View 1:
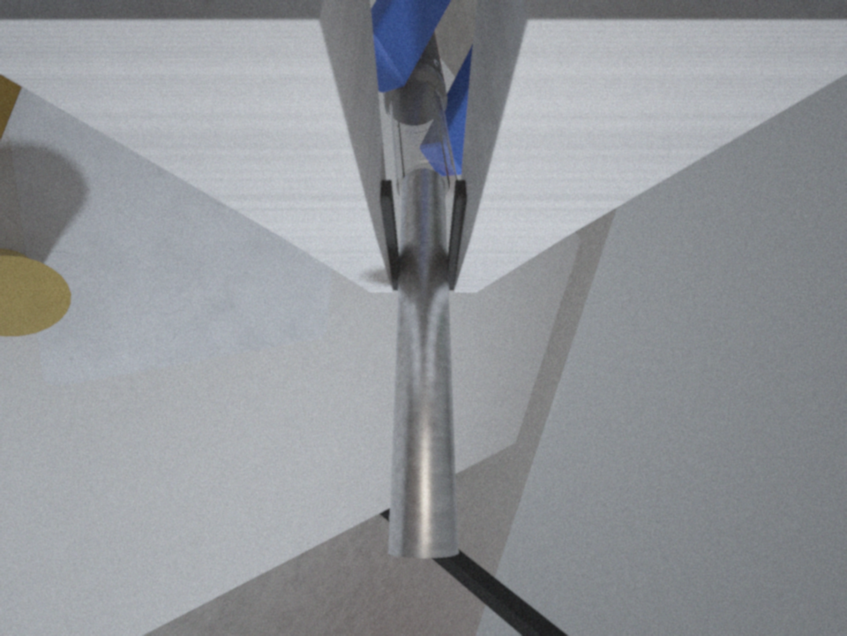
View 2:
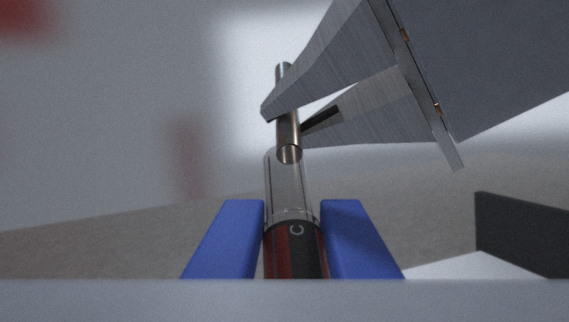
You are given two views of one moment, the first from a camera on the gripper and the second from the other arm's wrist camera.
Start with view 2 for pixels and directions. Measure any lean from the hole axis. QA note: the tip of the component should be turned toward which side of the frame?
Right
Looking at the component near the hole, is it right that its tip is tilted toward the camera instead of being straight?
Yes
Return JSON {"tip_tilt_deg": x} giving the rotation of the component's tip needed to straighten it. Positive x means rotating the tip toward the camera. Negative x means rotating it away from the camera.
{"tip_tilt_deg": -5}
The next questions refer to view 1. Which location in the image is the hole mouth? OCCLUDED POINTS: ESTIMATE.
(427, 186)
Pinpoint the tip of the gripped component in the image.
(423, 185)
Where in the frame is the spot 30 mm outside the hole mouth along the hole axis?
(440, 288)
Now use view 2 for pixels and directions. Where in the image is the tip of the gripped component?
(289, 154)
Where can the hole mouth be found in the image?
(283, 159)
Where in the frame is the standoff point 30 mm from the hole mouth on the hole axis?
(278, 113)
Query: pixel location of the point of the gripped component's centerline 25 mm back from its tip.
(287, 120)
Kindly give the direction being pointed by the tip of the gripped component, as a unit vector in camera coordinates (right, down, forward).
[0.04, 0.62, -0.78]
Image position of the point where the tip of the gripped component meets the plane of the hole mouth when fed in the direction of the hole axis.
(290, 158)
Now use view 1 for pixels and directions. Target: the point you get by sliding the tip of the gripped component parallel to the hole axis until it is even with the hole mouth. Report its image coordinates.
(422, 179)
